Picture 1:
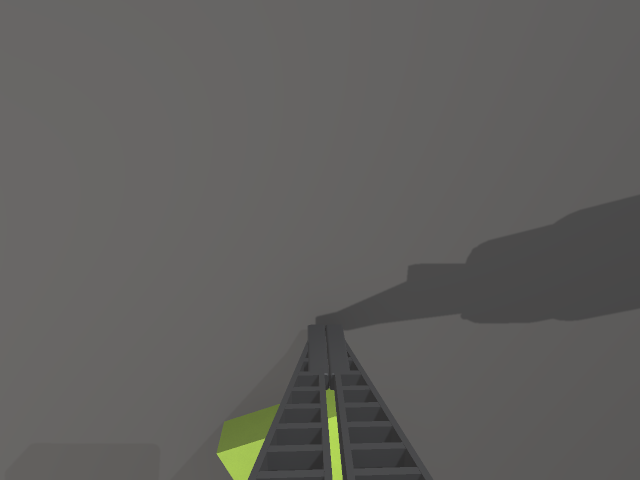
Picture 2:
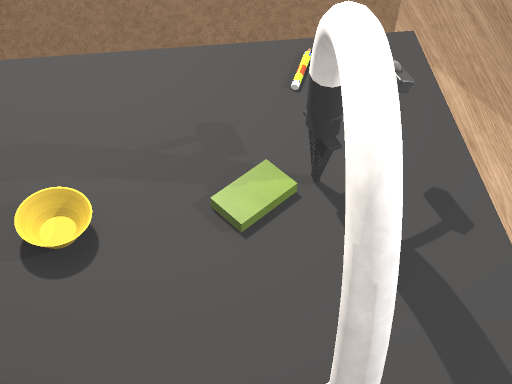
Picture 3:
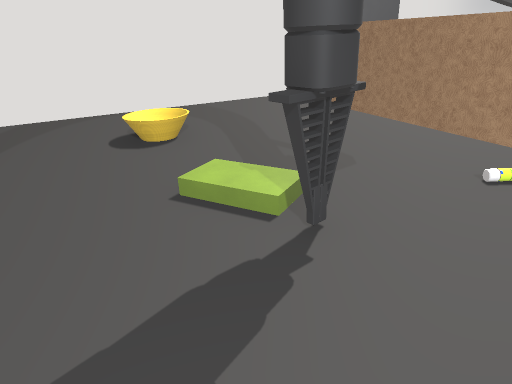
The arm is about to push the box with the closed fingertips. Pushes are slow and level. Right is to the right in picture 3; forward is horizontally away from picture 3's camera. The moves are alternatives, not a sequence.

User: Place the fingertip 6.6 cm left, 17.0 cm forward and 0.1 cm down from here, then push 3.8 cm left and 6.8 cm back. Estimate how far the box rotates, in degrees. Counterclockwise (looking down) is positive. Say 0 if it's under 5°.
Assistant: 30

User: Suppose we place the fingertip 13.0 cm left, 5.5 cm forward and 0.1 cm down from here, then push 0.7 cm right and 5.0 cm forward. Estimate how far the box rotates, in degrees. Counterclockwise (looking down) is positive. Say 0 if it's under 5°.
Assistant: -27

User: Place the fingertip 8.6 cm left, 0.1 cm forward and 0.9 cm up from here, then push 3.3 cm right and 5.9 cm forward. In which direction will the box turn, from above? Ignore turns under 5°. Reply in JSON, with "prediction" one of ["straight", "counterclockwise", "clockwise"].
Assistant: {"prediction": "counterclockwise"}

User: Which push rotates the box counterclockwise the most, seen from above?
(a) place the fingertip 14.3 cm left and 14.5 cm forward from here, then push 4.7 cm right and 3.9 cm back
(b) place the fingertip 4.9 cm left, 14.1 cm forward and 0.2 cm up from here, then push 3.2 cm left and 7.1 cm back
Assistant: (b)

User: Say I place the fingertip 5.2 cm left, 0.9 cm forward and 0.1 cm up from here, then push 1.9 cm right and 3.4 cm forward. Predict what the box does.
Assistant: It slides, and turns counterclockwise by about 20° (seen from above).

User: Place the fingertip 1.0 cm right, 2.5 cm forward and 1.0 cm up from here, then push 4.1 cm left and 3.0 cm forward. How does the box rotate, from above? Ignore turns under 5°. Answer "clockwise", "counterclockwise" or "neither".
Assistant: neither

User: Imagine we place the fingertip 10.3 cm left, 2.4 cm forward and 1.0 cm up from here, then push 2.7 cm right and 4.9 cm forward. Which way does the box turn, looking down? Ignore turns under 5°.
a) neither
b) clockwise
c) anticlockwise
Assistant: a

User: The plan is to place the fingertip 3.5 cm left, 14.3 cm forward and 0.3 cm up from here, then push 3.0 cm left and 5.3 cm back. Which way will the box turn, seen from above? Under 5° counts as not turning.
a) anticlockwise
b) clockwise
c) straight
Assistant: c

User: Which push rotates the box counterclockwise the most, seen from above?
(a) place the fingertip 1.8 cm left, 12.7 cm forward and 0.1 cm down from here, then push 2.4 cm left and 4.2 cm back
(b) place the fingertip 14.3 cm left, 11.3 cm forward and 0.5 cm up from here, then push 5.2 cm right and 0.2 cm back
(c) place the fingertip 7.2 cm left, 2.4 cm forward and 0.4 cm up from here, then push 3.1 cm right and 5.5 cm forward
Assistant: (c)

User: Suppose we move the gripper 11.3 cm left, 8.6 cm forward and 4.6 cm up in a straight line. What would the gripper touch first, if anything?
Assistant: The box
